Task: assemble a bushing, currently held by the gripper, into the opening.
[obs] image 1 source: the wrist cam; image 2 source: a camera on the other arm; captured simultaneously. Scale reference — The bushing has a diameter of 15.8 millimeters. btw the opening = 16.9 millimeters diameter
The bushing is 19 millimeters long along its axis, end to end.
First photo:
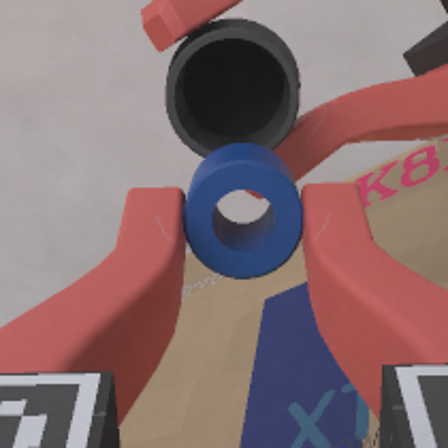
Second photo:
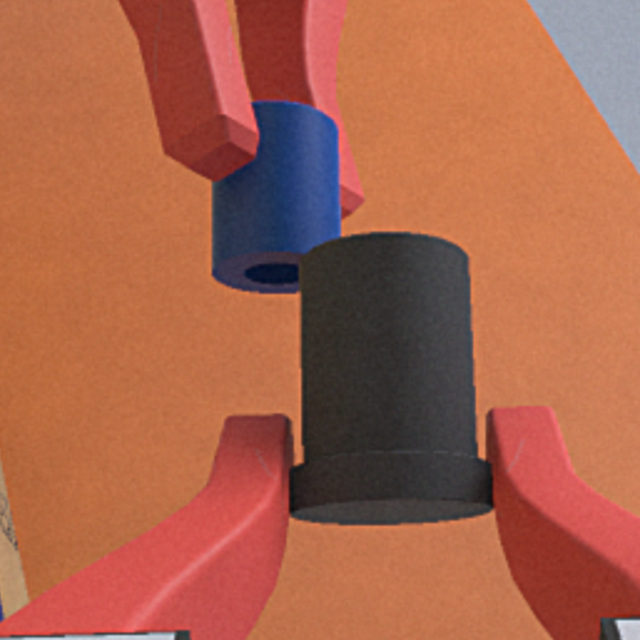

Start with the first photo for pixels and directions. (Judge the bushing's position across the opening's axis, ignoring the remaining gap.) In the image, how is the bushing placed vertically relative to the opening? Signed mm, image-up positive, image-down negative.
-14 mm
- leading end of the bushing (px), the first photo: (242, 196)
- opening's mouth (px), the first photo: (232, 97)
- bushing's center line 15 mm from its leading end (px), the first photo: (243, 215)
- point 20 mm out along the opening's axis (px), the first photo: (231, 109)
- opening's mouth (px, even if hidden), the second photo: (384, 260)
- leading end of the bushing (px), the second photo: (277, 274)
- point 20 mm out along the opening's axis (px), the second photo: (379, 100)
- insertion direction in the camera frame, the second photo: [0.03, 0.98, -0.19]
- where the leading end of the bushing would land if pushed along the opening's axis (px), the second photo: (277, 281)
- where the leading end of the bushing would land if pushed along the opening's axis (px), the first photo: (242, 194)
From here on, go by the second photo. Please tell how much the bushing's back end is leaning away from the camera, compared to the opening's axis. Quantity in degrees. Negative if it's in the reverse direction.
0
